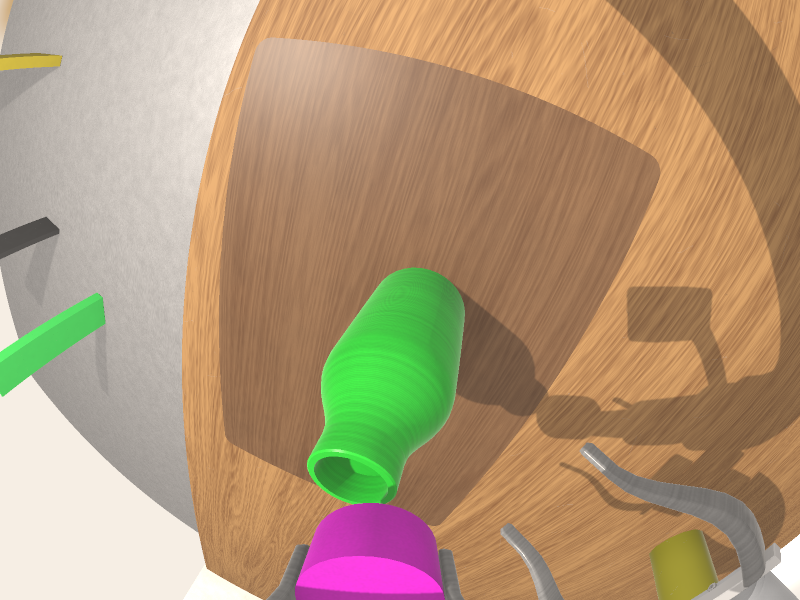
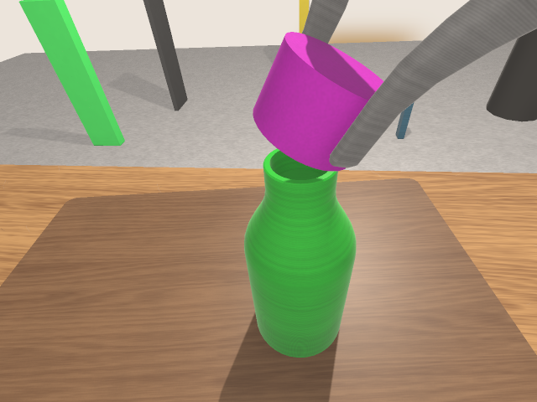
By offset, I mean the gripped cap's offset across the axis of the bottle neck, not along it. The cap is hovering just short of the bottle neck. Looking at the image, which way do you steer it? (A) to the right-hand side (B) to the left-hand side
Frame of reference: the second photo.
B
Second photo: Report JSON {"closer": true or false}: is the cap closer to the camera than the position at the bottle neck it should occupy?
{"closer": true}
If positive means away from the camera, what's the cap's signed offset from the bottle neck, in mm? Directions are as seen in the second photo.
-14 mm
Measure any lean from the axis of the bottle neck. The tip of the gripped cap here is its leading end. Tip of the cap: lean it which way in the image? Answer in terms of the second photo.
Right
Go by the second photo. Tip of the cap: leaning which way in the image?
Left
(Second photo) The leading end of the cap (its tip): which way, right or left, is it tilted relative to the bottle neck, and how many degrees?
Left, 27°
